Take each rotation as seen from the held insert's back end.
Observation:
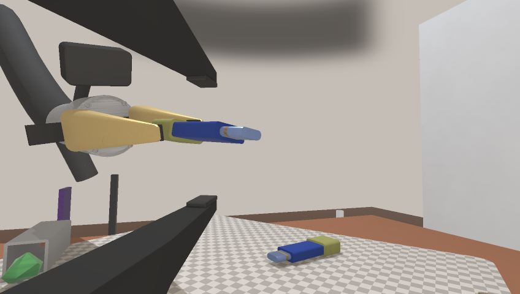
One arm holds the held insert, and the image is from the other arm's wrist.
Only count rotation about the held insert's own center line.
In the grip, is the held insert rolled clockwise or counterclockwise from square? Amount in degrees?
17° counterclockwise
